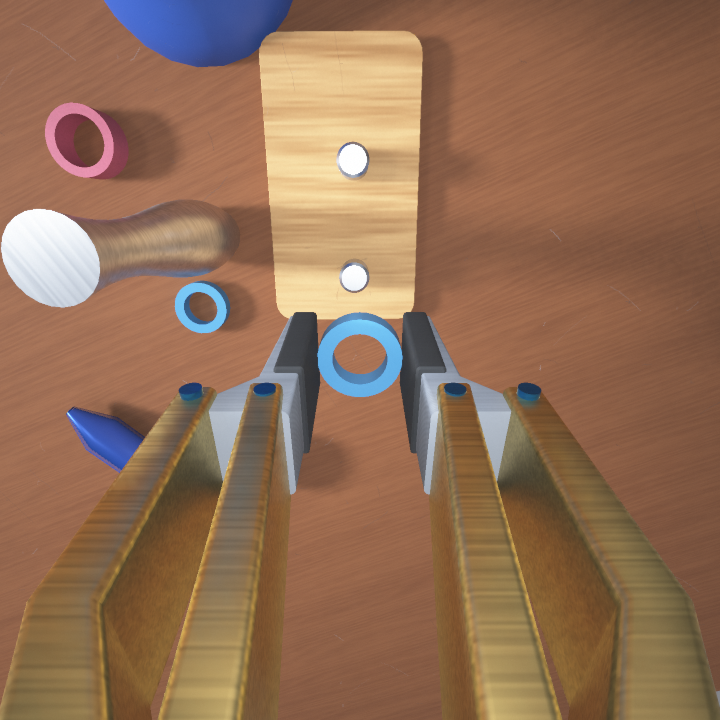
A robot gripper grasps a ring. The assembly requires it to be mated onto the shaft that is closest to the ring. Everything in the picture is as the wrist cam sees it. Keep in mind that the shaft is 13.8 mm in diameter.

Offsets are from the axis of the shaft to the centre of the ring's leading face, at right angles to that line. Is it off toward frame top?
No
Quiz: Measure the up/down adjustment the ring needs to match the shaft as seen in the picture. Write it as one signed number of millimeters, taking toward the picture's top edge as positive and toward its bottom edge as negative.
+14.0 mm
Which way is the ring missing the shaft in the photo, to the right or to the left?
It's missing it to the right.
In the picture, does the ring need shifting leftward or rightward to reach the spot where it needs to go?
It needs shifting leftward.
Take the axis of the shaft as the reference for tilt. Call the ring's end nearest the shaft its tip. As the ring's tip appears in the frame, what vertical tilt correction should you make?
Tip tilted down
